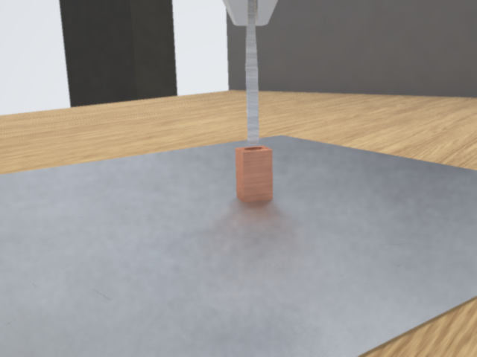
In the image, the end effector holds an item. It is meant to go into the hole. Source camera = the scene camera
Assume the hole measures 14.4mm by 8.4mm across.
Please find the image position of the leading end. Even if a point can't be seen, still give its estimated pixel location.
(253, 144)

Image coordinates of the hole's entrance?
(253, 148)

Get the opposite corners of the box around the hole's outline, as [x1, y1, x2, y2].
[244, 147, 263, 149]

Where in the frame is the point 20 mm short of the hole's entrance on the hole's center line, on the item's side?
(253, 121)

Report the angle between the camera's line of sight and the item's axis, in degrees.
80

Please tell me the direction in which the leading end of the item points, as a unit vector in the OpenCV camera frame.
[0.03, 0.97, 0.24]

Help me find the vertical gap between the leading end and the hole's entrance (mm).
3

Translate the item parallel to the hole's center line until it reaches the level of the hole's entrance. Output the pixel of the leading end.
(253, 148)

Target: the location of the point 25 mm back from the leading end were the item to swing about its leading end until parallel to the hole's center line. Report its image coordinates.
(252, 110)

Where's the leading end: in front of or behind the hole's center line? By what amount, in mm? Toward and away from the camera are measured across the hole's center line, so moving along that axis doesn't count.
Can't tell exactly from this view: probably between 8 mm in front and 9 mm behind. A closer look or another angle would help.

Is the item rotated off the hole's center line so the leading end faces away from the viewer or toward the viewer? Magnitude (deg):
0 degrees

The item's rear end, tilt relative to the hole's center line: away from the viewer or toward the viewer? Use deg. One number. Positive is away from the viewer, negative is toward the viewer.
0

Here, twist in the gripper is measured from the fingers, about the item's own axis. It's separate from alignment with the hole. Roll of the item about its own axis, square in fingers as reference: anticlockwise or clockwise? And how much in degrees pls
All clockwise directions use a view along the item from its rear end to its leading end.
Hard to tell from this view: probably between 32 degrees clockwise and 7 degrees anticlockwise. I'd look again from closer, or from another side.

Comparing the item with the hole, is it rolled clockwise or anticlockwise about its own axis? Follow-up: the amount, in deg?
Hard to tell from this view: somewhere between 5 degrees clockwise and 34 degrees anticlockwise. A closer look or another angle would help.
